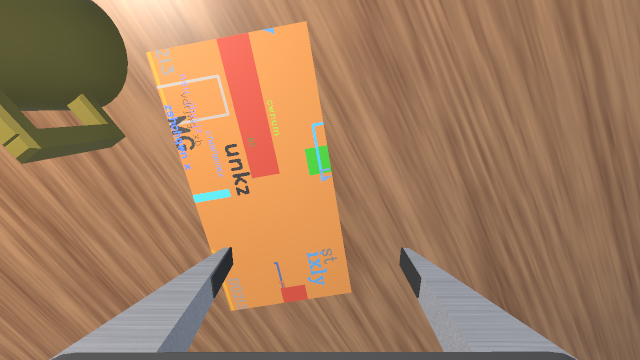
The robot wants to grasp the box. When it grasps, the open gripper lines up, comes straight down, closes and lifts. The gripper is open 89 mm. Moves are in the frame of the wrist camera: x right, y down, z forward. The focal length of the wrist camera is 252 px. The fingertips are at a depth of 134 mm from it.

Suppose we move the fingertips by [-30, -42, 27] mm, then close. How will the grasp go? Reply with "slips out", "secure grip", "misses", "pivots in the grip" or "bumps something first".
secure grip

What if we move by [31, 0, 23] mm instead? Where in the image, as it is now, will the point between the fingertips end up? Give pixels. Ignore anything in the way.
[367, 244]

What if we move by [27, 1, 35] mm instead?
[357, 242]
